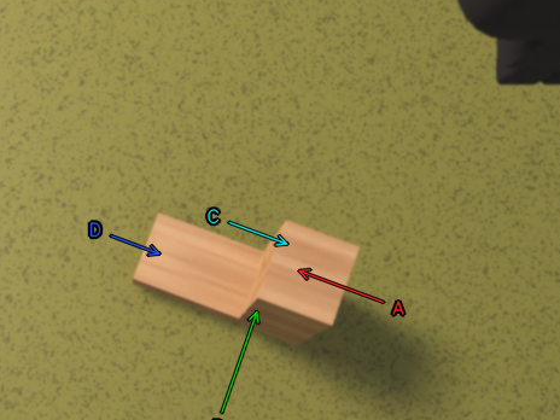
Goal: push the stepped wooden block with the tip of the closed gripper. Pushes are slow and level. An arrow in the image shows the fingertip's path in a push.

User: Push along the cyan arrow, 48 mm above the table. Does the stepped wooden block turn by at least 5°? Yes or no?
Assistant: Yes
